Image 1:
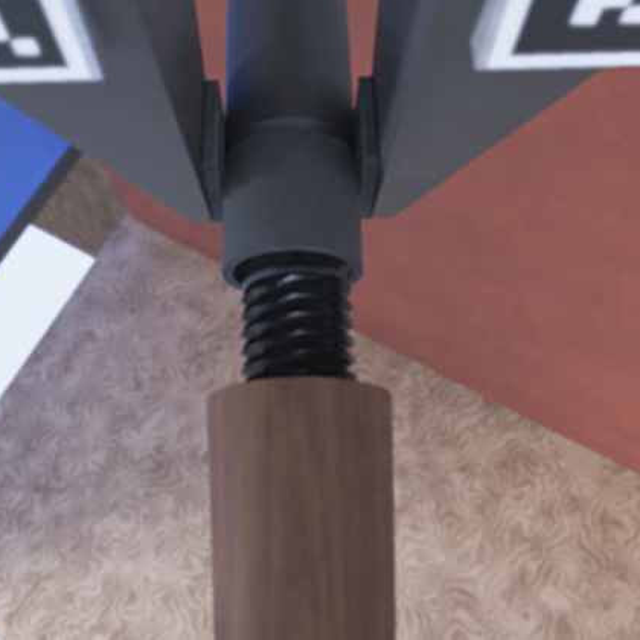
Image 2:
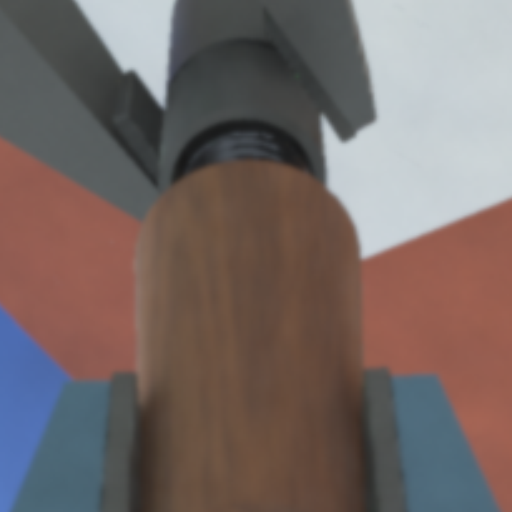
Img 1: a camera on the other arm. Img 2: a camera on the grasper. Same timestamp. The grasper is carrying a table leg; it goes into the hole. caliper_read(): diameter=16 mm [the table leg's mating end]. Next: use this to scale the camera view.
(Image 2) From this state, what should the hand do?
It's lined up and straight, so guide it straight in.
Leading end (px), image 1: (296, 282)
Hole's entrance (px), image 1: (292, 273)
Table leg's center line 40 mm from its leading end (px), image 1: (303, 588)
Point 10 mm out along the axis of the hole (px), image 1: (294, 341)
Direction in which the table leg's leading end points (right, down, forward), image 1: [-0.01, -0.91, 0.42]
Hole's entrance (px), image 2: (243, 185)
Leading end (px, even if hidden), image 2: (246, 188)
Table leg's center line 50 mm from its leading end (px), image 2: (252, 444)
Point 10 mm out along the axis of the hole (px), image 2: (243, 226)
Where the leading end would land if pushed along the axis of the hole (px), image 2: (246, 183)
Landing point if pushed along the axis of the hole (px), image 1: (295, 273)
